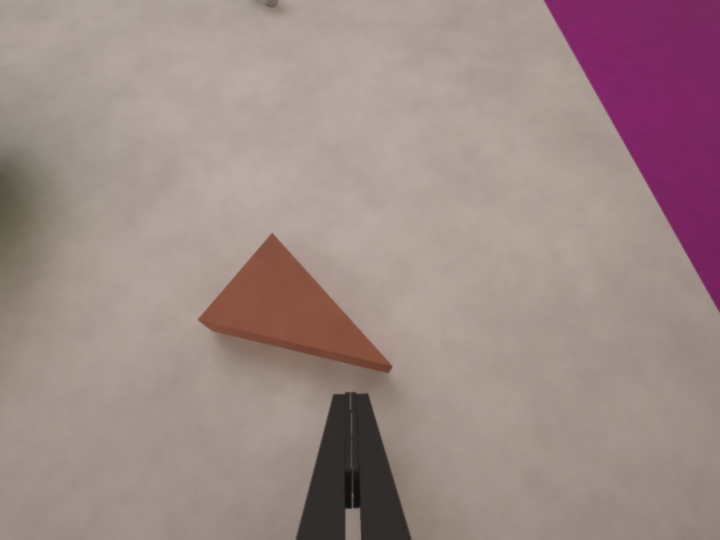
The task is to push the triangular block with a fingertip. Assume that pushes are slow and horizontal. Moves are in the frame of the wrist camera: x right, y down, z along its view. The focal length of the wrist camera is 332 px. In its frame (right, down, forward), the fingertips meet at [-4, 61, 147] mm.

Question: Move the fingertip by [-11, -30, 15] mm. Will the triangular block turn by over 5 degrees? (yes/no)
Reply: yes
